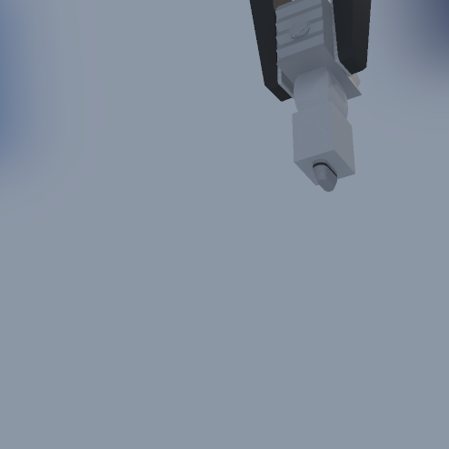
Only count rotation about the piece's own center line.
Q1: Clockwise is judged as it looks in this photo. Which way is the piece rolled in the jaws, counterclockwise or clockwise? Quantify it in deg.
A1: Clockwise, 3.3°
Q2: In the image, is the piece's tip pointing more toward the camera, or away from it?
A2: Toward
